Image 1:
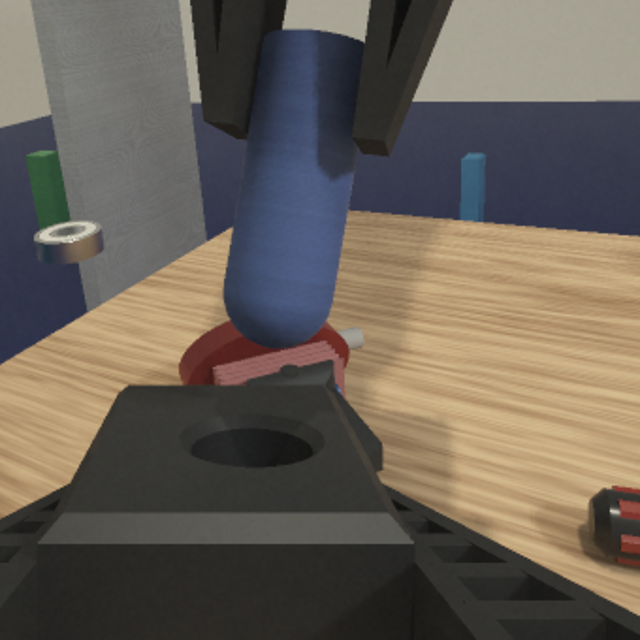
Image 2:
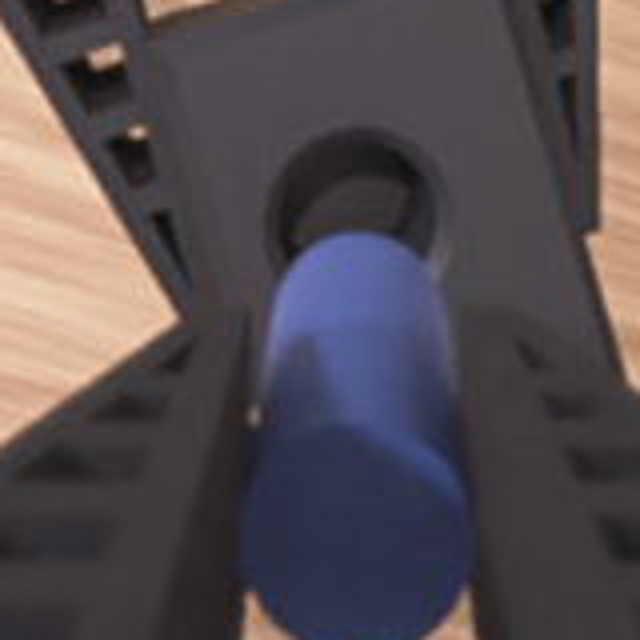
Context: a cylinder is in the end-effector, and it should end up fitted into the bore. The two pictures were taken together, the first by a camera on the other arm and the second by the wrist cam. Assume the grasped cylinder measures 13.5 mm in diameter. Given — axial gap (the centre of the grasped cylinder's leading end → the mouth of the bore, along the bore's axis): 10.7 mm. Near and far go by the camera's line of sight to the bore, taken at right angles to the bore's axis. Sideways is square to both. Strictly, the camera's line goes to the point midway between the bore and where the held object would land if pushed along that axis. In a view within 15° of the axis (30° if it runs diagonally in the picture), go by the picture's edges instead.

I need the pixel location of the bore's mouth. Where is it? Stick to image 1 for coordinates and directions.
(251, 438)
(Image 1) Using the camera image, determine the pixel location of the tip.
(269, 346)
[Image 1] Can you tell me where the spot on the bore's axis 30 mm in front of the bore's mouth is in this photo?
(252, 189)
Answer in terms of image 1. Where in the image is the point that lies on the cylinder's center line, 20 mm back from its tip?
(295, 185)
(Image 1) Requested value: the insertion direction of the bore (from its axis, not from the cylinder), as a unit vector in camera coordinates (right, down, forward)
[0.00, 1.00, 0.05]
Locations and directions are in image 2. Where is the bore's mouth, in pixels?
(359, 225)
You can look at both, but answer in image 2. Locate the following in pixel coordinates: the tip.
(360, 292)
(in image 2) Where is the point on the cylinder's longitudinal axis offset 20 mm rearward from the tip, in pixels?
(358, 402)
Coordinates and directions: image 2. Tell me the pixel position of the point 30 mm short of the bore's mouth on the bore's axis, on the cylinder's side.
(420, 338)
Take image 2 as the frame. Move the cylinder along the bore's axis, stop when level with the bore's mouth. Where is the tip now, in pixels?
(343, 255)
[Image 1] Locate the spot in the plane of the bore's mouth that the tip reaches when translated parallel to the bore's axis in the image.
(268, 431)
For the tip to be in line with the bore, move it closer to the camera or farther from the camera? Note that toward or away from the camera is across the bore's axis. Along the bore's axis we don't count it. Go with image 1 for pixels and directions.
closer
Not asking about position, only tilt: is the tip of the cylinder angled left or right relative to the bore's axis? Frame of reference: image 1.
left
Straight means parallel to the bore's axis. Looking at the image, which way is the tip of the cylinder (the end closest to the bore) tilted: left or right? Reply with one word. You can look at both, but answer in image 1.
left
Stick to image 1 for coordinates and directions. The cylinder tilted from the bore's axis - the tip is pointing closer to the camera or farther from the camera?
closer
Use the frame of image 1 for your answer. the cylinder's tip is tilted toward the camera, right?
yes
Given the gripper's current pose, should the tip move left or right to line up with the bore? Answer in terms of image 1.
left
